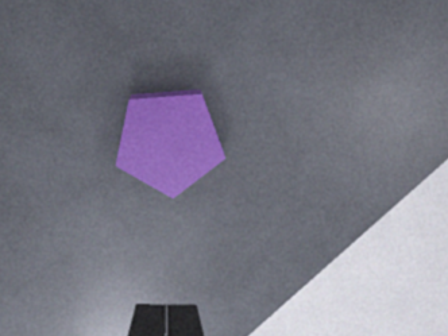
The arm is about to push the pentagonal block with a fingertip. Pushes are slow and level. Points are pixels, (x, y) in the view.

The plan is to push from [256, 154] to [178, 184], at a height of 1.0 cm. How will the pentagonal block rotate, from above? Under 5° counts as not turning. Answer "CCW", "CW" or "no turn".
CW
